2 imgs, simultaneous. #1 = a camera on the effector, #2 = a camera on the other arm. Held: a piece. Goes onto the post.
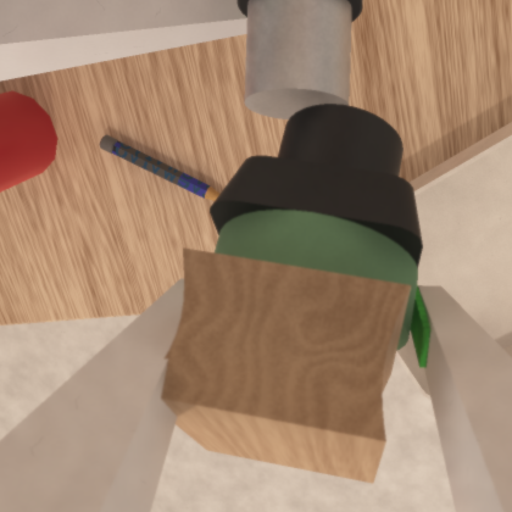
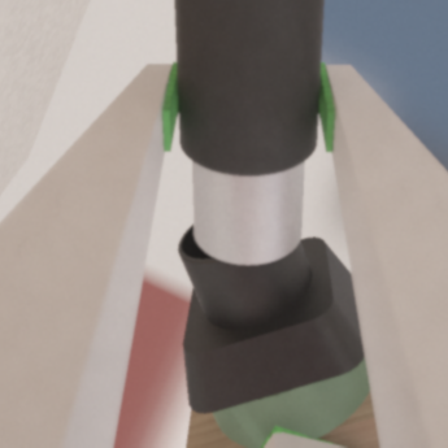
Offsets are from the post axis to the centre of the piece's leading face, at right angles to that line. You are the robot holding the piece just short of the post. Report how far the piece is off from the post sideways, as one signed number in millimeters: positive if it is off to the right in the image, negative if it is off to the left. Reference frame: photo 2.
-3.7 mm
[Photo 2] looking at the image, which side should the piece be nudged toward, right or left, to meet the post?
right
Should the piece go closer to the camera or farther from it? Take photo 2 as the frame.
Closer
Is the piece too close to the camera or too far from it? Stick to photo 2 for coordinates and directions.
Too far
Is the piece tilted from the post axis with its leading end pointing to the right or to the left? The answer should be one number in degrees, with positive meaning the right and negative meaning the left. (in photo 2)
-20
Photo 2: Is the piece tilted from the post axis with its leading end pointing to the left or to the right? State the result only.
Left
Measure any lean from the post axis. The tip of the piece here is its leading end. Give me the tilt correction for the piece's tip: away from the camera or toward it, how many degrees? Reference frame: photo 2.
Toward the camera, 9°
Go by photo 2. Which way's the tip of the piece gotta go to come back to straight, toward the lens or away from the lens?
Toward
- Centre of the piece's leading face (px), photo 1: (343, 141)
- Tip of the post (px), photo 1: (296, 105)
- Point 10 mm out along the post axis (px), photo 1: (295, 149)
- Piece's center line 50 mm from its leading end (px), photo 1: (299, 346)
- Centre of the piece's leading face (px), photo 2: (231, 226)
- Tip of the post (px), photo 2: (248, 229)
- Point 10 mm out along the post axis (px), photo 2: (247, 266)
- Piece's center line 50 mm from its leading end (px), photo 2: (301, 395)
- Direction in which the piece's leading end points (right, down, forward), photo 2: [-0.34, -0.91, -0.24]
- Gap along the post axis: 7.1 mm
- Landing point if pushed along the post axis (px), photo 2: (231, 201)
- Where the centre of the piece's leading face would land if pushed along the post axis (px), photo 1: (344, 110)
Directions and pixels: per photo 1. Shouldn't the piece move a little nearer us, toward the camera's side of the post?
Yes
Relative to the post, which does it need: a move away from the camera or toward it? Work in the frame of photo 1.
toward
